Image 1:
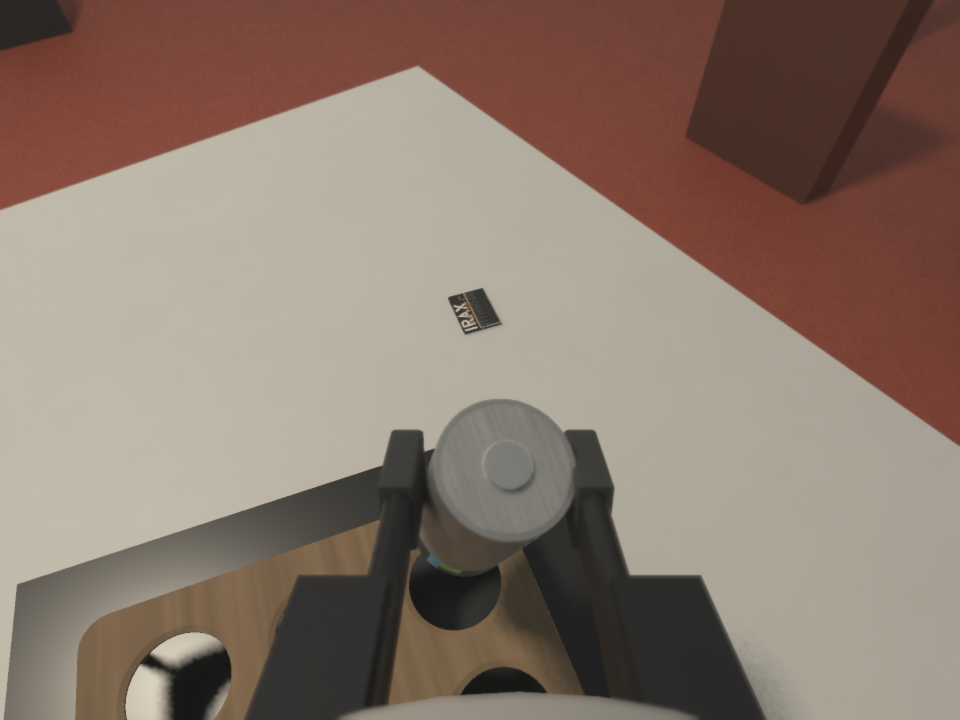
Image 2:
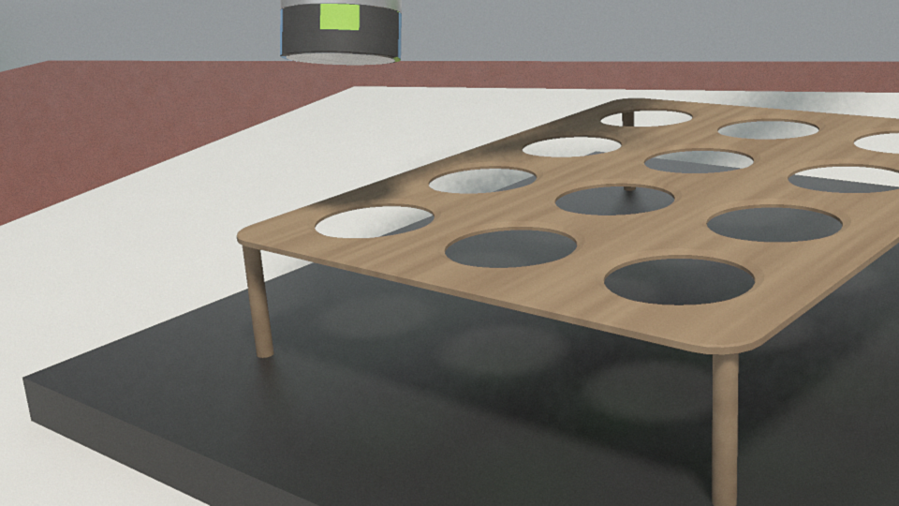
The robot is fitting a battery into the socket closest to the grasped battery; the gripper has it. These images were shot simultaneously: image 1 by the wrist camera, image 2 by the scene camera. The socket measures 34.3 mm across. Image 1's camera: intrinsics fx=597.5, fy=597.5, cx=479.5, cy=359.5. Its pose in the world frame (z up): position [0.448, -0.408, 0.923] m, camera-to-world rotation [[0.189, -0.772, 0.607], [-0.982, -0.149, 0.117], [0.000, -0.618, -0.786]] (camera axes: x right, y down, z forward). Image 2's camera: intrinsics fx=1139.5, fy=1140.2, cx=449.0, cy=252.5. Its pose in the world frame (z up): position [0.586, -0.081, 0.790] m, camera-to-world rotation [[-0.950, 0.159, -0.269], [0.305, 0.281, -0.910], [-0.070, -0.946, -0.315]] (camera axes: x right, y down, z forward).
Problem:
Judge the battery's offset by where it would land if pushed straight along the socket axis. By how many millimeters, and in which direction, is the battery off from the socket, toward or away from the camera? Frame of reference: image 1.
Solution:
3 mm away from the camera

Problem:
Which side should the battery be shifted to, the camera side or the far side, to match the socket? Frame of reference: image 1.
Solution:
The camera side, 3 mm.

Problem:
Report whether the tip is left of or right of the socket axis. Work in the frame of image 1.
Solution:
right

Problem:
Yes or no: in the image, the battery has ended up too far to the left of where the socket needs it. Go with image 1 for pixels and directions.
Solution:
No

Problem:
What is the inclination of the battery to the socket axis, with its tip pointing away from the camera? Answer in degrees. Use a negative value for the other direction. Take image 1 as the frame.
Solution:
13

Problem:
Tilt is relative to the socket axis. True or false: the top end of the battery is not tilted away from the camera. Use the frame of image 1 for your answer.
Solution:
True
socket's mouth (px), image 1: (455, 580)
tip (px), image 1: (464, 521)
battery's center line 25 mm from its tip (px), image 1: (478, 503)
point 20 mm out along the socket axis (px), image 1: (453, 561)
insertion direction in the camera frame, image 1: [0.00, 0.62, 0.79]
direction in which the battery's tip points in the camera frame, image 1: [-0.18, 0.44, 0.88]
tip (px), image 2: (340, 59)
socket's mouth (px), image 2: (374, 217)
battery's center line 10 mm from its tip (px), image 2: (341, 22)
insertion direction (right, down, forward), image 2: [0.07, 0.95, 0.32]
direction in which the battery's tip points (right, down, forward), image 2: [-0.02, 1.00, 0.06]
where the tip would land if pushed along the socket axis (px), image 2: (356, 216)
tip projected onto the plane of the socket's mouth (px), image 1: (466, 570)
